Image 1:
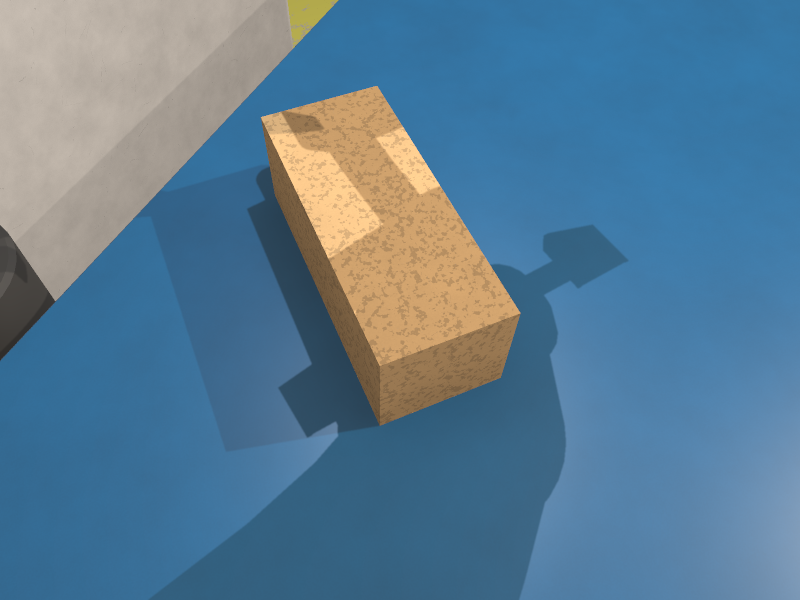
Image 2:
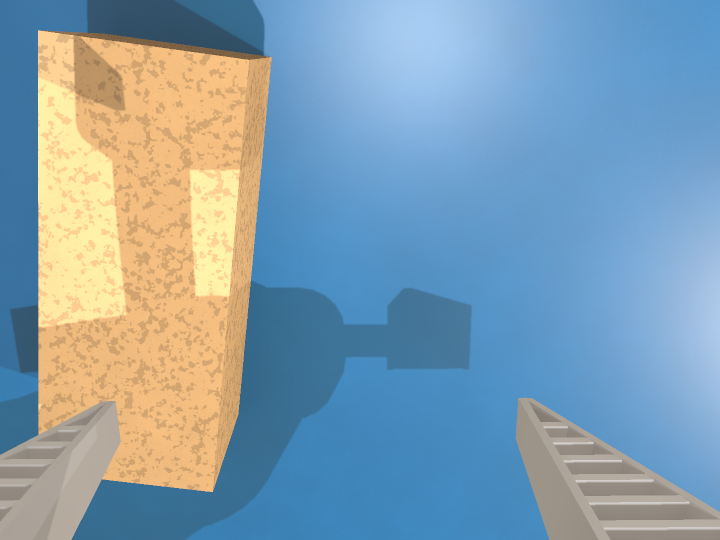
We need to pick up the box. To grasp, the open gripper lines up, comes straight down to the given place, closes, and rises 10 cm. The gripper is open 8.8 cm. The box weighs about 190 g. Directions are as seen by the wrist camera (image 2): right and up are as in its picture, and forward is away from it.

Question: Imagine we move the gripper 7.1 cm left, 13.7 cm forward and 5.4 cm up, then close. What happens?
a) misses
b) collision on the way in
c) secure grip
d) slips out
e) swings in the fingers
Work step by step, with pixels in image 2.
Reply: Open fingertips: (60, 219) and (272, 217)
Their height above the table: 2.5 cm
Way in: clear.
The fingers overlap it by 3.9 cm from their tips.
Width at the pads: 7.2 cm
Once gripped, the pads press on it about 10° from head-on.
Weight: about 190 g
Center of mass: (157, 260), 1.6 cm horizontally from the middle of where it's gripped
The pads can hold that.
Answer: c

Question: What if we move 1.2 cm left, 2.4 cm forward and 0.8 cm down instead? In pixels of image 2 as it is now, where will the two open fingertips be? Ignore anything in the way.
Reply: (103, 434) and (449, 432)
